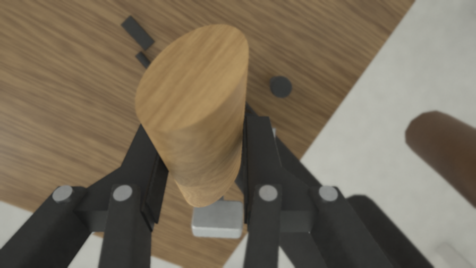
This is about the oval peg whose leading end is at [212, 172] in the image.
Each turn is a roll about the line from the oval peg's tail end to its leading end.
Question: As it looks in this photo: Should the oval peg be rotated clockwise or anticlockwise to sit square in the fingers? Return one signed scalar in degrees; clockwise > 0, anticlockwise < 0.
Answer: -32
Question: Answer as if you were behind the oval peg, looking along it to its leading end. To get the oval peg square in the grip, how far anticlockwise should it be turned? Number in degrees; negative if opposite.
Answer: 32
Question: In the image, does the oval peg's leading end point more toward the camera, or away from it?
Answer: away
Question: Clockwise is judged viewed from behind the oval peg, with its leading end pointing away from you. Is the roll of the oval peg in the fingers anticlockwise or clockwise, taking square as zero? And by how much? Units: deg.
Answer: 32 deg clockwise
